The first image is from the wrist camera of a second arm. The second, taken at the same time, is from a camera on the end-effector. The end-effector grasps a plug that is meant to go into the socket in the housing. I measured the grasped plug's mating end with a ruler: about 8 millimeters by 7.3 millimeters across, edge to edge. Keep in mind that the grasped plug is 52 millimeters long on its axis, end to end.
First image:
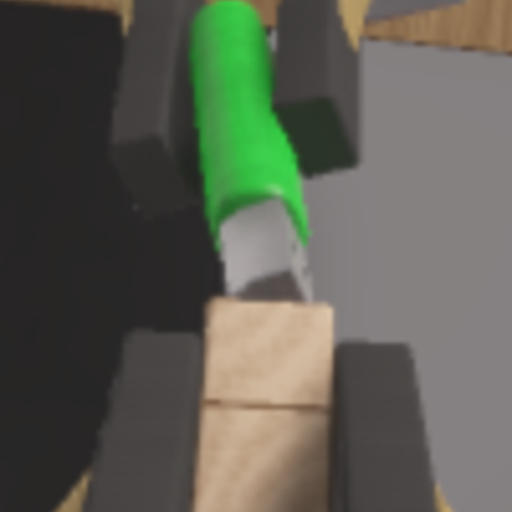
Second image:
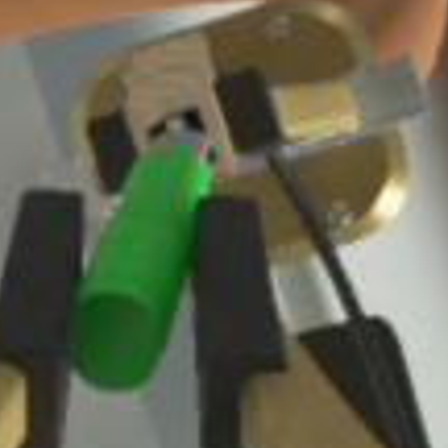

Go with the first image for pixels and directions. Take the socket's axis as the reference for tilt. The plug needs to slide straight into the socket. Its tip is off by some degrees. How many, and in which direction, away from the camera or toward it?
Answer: 3 degrees, toward the camera.
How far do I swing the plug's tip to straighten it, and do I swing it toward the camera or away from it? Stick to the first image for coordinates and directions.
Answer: 3°, away from the camera
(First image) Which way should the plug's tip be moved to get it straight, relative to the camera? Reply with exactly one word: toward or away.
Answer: away
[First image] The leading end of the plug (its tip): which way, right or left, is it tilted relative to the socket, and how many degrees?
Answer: Right, 8°
